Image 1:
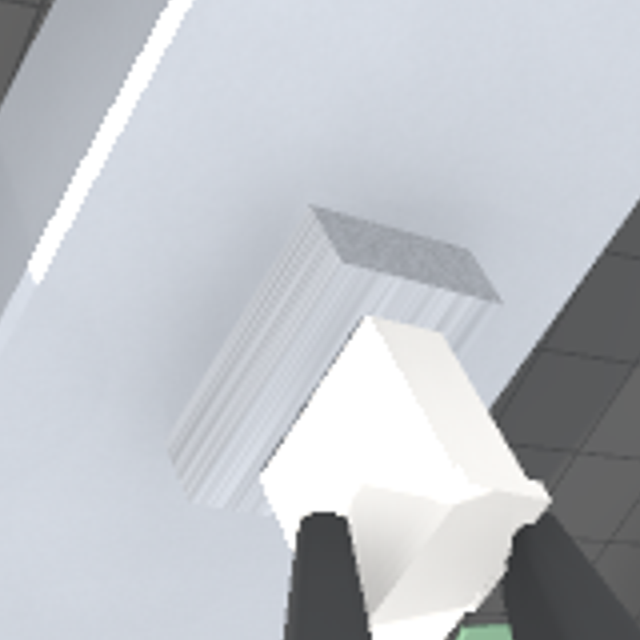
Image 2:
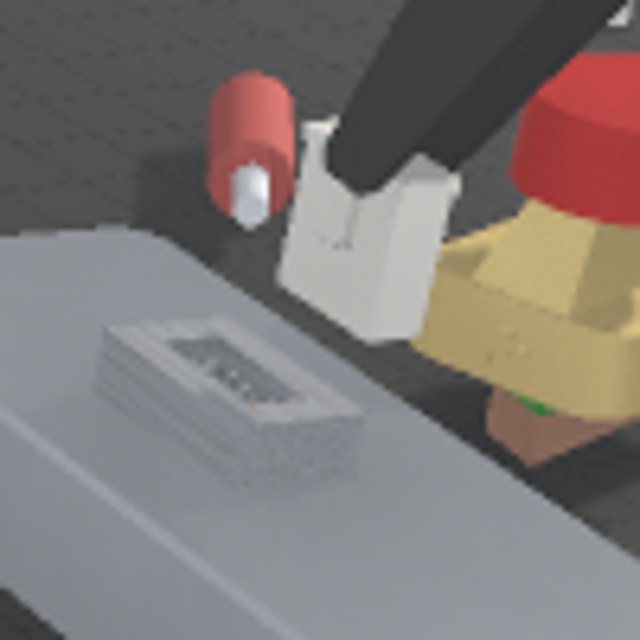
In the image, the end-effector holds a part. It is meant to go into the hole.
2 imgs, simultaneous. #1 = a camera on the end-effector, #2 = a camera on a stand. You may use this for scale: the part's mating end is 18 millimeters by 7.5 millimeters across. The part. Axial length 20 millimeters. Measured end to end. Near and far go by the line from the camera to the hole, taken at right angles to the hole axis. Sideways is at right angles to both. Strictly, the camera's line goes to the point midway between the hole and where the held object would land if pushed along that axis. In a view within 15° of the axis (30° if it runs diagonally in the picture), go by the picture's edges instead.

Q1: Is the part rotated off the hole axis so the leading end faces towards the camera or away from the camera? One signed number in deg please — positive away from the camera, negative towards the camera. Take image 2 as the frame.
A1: 0.2
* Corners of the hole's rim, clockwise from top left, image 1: [360, 318], [433, 336], [331, 485], [258, 472]
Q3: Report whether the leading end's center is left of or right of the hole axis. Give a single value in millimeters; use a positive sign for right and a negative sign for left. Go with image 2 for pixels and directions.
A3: 11.3
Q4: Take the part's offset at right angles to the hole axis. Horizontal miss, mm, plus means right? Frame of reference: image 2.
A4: 11.3 mm
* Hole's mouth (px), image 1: [345, 405]
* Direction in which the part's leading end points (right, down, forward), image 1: [-0.30, -0.69, 0.66]
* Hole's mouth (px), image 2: [234, 370]
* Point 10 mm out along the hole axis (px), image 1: [384, 481]
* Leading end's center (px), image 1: [348, 404]
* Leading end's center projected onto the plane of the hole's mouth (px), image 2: [329, 389]
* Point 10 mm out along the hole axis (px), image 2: [250, 293]
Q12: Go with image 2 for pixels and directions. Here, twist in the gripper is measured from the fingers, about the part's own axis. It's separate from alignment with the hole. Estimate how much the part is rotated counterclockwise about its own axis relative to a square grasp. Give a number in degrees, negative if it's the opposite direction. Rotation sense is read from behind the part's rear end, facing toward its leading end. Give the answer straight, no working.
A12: -28.1
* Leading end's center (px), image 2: [346, 311]
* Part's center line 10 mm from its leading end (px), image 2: [364, 233]
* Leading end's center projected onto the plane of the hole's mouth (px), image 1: [307, 325]
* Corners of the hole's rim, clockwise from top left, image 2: [161, 341], [217, 336], [308, 399], [251, 405]
